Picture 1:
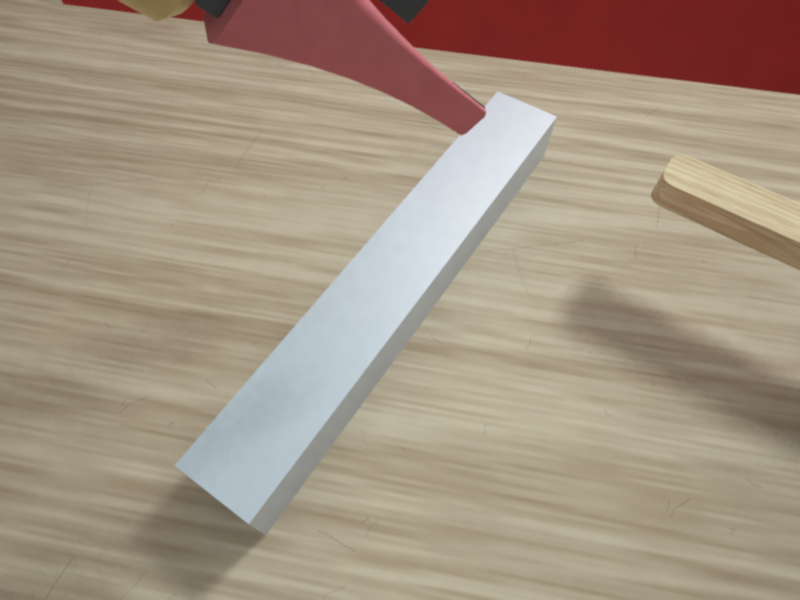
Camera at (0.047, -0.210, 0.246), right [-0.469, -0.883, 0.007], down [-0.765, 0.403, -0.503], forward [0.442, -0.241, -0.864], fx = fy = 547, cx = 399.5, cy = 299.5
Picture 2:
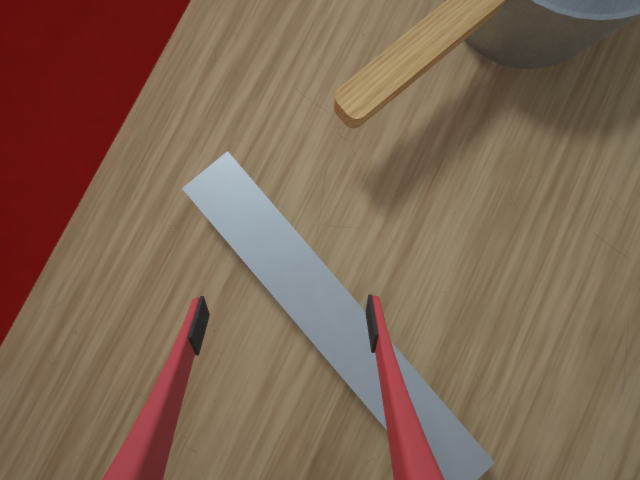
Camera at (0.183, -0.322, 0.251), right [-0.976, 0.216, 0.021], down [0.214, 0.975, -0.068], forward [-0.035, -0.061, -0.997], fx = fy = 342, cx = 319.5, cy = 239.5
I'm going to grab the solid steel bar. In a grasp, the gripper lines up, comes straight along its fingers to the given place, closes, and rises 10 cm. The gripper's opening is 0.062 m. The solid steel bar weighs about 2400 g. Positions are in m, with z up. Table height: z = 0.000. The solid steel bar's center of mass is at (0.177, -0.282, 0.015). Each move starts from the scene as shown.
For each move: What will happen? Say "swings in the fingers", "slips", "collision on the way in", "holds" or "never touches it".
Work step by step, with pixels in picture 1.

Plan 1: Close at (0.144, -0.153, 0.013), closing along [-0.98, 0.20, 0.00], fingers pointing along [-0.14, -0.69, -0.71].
Open fingertips: (163, 390) and (175, 533)
Their height above the table: 0.013 m
Way in: clear.
Between the pads: nothing. They close 0.007 m short of it.
Answer: never touches it

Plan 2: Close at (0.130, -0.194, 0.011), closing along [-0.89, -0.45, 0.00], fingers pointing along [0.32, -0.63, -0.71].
Open fingertips: (221, 402) and (330, 485)
Their height above the table: 0.011 m
Way in: clear.
The fingers overlap it by 0.034 m from their tips.
Width at the pads: 0.038 m
Once gripped, the pads press on it head-on.
Weight: about 2400 g
Center of mass: (401, 275)
That's more twist than the pads can resist.
Answer: swings in the fingers
